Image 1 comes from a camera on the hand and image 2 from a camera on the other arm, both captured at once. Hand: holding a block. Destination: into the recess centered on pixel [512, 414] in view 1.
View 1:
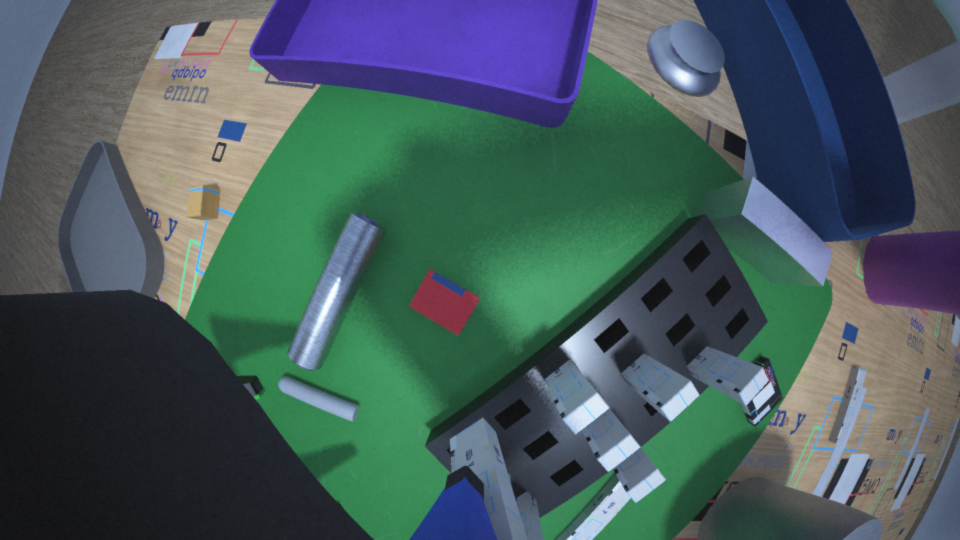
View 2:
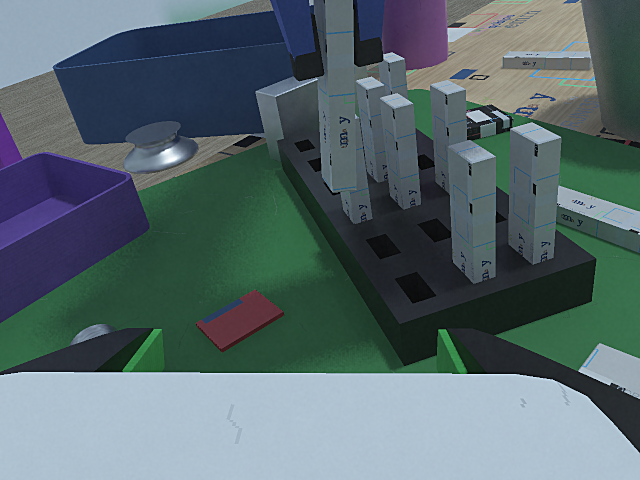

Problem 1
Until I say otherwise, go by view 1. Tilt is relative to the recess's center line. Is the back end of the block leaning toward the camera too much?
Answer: No

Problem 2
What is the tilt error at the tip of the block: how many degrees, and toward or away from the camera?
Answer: 4° toward the camera

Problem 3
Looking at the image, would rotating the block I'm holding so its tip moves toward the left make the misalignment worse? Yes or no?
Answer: Yes

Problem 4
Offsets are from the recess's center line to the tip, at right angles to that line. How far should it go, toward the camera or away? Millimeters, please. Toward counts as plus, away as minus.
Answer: -7.8 mm

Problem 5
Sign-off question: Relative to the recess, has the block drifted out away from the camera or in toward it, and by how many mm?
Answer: In toward the camera, 7.8 mm

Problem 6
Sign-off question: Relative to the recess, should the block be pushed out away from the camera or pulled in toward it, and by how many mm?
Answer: Out away from the camera, 7.8 mm

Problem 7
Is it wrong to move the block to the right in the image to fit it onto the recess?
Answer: No

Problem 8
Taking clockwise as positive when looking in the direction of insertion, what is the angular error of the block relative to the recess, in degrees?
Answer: 3°

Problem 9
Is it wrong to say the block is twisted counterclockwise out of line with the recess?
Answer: Yes
